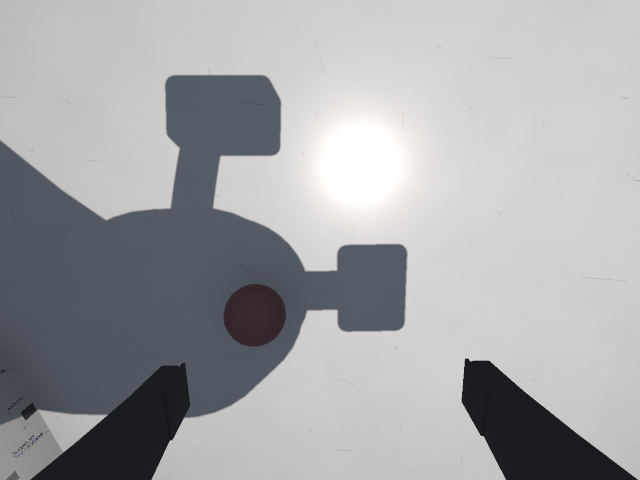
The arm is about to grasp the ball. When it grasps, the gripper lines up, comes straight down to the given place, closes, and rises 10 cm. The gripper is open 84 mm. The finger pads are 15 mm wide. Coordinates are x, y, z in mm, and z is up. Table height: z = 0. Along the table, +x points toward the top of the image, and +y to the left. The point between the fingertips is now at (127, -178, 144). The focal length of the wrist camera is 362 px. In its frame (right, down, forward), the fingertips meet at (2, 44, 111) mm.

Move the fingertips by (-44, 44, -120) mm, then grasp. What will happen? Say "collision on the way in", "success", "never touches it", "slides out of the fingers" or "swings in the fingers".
success

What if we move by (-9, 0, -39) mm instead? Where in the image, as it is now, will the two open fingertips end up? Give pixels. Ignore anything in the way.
(223, 345) and (425, 342)

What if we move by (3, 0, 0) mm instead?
(187, 374) and (463, 370)

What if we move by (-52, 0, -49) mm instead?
(234, 417) and (413, 415)

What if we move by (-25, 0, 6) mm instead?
(187, 471) and (463, 467)

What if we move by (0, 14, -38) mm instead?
(185, 326) and (391, 323)

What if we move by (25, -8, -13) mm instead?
(219, 291) and (478, 286)
